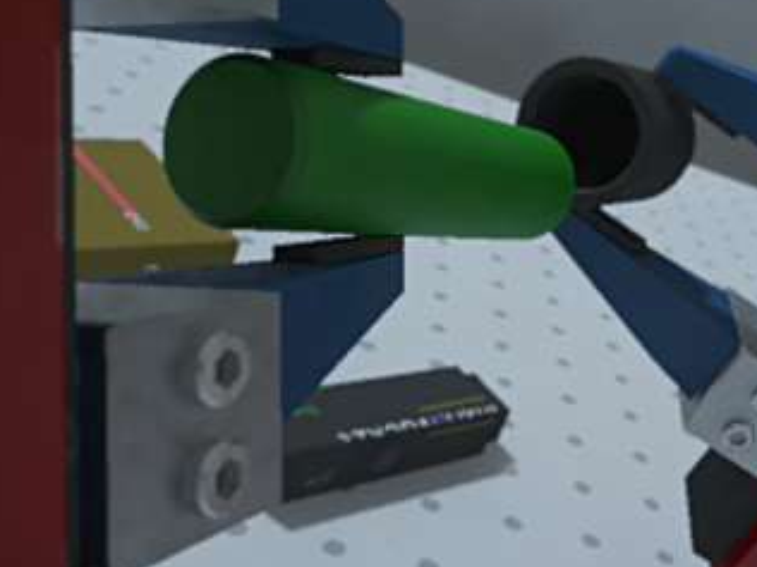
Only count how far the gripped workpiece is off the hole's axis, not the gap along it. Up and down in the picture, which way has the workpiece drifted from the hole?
Down

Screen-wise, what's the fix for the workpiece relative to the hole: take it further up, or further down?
Take it further up on the screen.

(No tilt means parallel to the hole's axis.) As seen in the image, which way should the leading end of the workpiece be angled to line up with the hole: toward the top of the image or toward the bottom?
top

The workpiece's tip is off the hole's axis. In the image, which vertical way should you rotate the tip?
Up

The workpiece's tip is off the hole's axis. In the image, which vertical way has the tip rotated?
Down

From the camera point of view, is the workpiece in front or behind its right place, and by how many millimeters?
Behind, 8.3 mm

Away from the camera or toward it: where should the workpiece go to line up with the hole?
Toward it

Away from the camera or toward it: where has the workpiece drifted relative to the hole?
Away from it
